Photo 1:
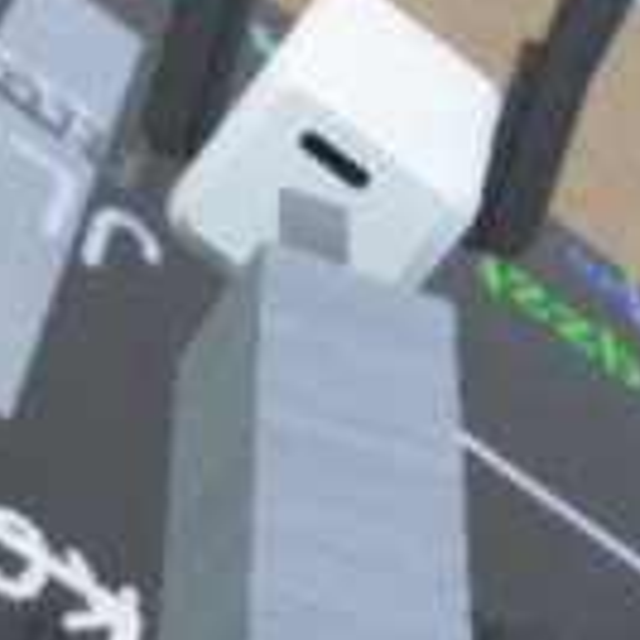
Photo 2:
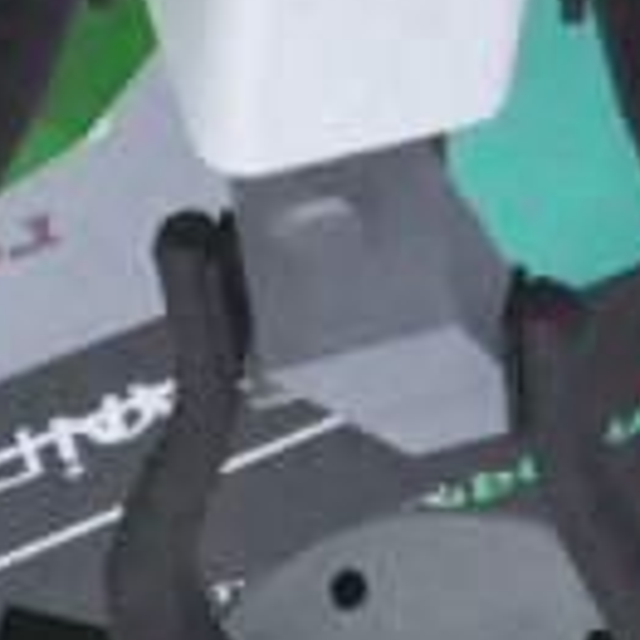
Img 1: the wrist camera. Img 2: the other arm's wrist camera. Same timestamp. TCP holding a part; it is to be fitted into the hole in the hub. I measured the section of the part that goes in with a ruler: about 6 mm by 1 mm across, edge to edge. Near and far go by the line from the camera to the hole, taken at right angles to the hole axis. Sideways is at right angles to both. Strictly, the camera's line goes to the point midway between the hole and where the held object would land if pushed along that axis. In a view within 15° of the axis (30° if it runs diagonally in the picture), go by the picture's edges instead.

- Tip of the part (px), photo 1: (314, 201)
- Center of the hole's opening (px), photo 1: (334, 160)
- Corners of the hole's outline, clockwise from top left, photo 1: (309, 130), (370, 177), (359, 190), (298, 144)
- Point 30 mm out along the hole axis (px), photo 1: (275, 276)
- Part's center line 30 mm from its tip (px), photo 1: (311, 514)
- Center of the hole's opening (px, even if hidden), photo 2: (315, 107)
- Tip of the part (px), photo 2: (303, 212)
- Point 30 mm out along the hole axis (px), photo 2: (285, 363)
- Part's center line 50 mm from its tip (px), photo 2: (413, 314)
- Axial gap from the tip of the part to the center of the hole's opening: 11.5 mm
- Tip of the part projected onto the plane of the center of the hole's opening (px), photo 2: (315, 106)
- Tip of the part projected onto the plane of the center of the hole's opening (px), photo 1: (334, 161)

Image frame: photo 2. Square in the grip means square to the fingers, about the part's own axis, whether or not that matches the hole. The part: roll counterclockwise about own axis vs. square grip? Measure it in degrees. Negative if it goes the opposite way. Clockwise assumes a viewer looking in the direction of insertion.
-24.1

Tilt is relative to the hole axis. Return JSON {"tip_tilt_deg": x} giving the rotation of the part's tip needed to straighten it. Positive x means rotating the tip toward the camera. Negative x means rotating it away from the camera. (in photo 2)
{"tip_tilt_deg": -26.3}

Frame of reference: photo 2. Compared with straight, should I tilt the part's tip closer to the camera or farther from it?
Farther from the camera.

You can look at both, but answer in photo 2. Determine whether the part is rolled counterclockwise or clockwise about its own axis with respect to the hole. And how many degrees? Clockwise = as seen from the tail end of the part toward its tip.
Counterclockwise, 8.0°

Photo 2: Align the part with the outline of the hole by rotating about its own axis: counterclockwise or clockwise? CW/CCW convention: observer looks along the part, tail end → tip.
Clockwise

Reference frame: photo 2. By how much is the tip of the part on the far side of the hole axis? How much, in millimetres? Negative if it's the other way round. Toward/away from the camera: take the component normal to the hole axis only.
0.1
